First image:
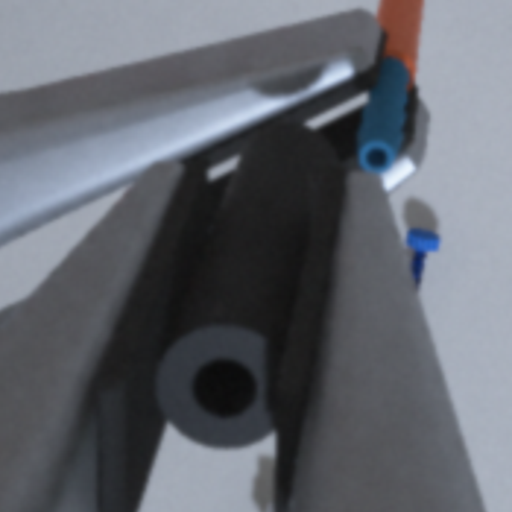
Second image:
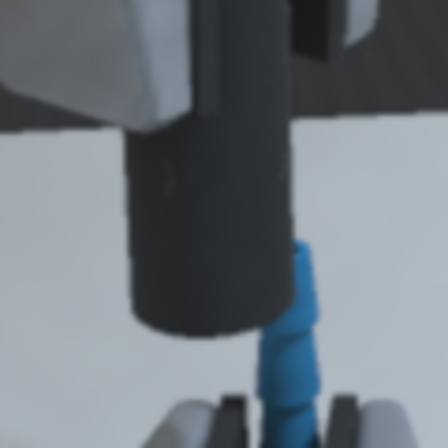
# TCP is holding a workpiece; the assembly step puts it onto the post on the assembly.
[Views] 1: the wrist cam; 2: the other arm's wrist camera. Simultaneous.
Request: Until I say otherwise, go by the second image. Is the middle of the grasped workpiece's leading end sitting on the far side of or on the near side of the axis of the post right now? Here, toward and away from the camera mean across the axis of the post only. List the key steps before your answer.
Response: The second image: leading end at (213, 303), post at (283, 249)
The first image: leading end at (289, 167), post at (376, 157)
Let g be the gap along the axis, d the offset away from the second image's camera, and s the offset to the right in the second image
s ≈ -4.8 mm
In the second image it looks -3.1 mm out along the axis: 0.91 g + 0.41 d + 0.01 s = -3.1
In the first image it looks 2.3 mm out along the axis: 0.44 g - 0.65 d + 0.62 s = 2.3
Solving: g = 0.2 mm, d = -8.0 mm
So: near side
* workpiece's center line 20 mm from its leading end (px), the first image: (259, 270)
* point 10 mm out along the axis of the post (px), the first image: (369, 204)
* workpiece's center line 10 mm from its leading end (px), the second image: (208, 157)
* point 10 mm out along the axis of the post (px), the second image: (279, 113)
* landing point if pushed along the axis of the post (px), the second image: (214, 305)
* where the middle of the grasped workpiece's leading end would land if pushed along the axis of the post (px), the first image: (289, 167)
